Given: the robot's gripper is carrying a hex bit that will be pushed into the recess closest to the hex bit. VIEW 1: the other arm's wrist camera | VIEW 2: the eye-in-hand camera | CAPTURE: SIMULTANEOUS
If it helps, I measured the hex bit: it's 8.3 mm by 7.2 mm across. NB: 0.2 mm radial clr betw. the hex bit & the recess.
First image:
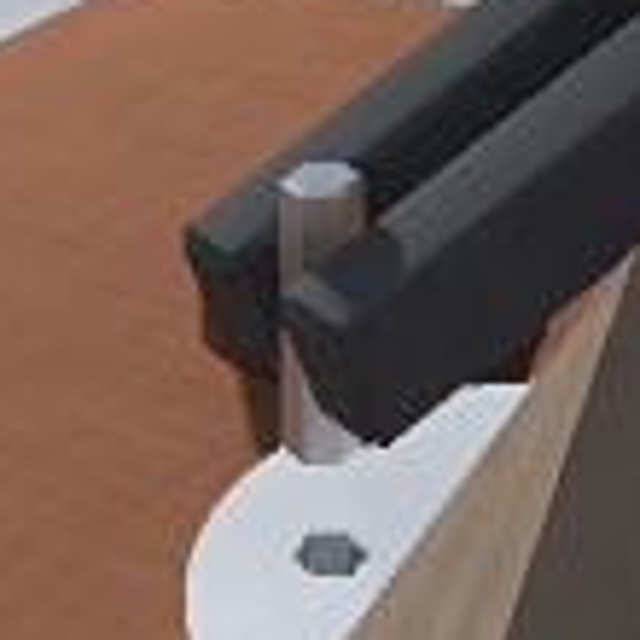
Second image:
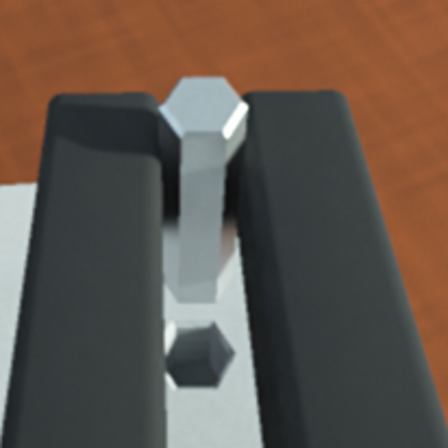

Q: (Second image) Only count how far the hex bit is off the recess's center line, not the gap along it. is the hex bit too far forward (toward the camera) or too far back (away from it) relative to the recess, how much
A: too far back, 1.6 mm
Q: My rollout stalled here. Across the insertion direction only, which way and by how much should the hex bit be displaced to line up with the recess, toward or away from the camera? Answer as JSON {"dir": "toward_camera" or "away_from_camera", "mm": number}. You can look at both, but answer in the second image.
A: {"dir": "toward_camera", "mm": 1.6}
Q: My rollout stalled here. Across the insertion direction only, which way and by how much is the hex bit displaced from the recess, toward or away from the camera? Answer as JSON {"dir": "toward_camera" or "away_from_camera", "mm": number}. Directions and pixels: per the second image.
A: {"dir": "away_from_camera", "mm": 1.6}
